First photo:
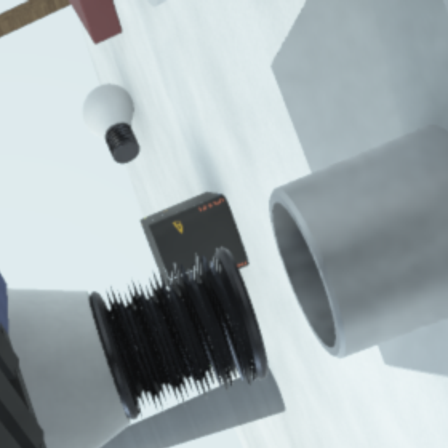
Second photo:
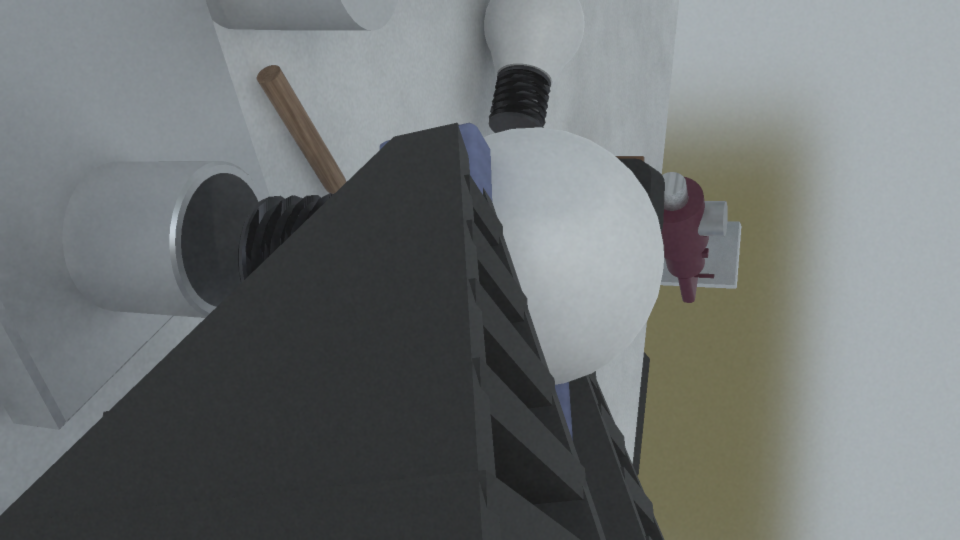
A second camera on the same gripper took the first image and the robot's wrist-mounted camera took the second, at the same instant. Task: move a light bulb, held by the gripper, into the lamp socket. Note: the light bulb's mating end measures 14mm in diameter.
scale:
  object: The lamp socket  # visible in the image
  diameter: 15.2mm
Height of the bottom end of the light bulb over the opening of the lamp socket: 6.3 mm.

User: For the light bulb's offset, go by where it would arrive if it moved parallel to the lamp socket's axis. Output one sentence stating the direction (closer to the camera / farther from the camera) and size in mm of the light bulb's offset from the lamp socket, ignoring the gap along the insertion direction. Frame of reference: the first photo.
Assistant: The light bulb is 1 mm closer to the camera.
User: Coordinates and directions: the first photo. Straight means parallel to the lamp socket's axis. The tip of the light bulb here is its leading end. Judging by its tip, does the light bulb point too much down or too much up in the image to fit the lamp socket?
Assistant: down
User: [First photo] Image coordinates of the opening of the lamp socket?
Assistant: [302, 275]
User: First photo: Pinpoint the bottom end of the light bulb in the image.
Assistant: [246, 312]
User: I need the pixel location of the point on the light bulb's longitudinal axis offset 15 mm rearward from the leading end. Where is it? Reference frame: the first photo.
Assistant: [99, 360]
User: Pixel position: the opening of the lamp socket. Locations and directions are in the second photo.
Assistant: [226, 240]
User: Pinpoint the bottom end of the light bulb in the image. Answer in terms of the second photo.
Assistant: [271, 258]
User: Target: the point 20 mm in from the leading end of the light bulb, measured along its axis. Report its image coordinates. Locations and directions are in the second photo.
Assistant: [440, 257]
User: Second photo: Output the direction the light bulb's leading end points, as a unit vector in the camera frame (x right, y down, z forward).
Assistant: [-0.94, 0.00, 0.33]
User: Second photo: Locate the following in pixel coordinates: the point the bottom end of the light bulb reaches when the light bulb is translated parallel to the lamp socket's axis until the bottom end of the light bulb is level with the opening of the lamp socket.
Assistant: [223, 256]
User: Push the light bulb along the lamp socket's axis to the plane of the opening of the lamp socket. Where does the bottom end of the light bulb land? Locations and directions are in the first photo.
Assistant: [310, 287]
